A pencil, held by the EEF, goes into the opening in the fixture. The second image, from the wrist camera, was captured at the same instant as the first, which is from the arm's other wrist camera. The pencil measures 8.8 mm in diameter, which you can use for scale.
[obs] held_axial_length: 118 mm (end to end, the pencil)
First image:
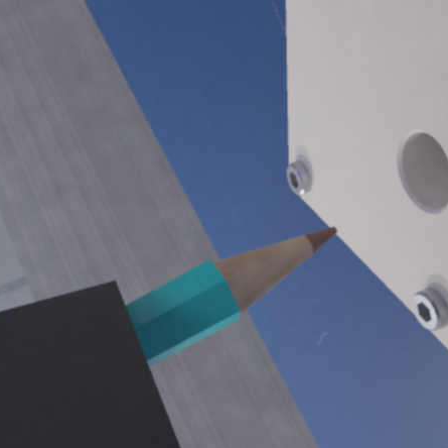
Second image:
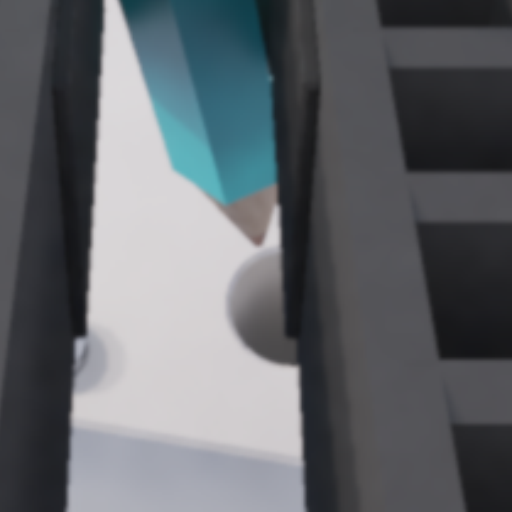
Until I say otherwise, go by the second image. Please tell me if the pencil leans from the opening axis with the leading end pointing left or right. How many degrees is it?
8 deg right
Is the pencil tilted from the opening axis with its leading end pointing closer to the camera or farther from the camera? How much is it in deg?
1 deg farther
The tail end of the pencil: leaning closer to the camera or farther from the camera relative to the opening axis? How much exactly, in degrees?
1 deg closer
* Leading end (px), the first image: (335, 229)
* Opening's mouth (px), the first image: (423, 172)
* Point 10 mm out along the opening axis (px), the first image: (346, 204)
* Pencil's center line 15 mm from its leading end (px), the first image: (227, 288)
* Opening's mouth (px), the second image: (291, 305)
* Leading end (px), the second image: (258, 242)
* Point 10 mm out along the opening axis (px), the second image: (297, 252)
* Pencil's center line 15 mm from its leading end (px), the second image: (234, 146)
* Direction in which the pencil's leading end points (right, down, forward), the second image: [0.14, 0.58, 0.80]
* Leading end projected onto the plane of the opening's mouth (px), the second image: (253, 303)
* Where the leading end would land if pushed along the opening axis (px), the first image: (421, 193)
